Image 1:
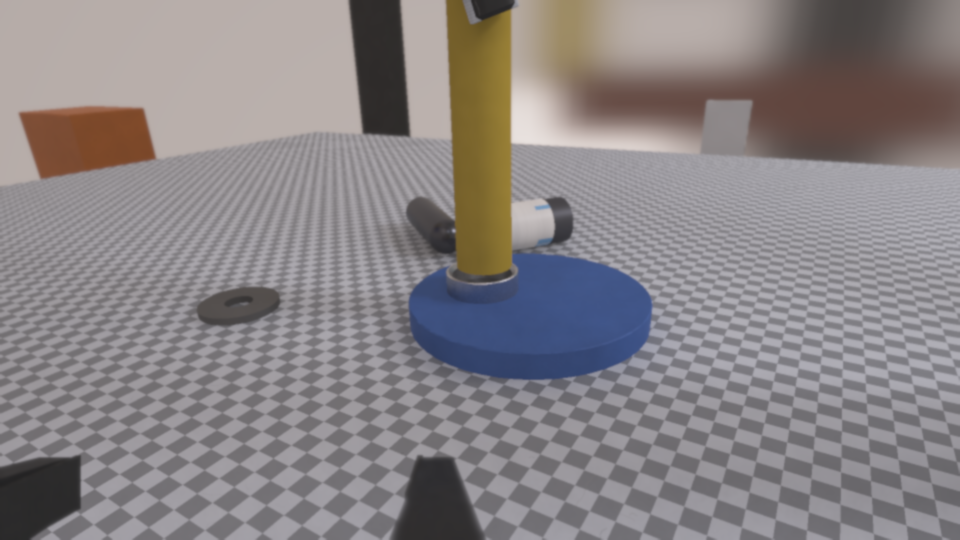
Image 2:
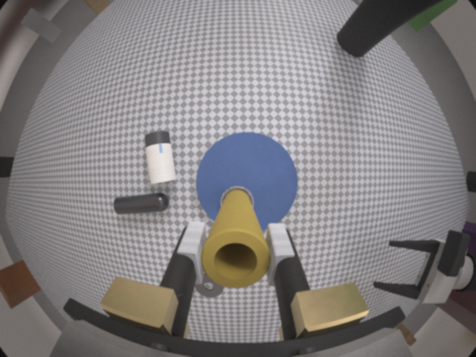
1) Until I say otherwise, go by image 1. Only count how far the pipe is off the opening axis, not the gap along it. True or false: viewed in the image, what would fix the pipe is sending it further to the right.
False
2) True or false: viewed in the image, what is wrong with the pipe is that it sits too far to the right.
True
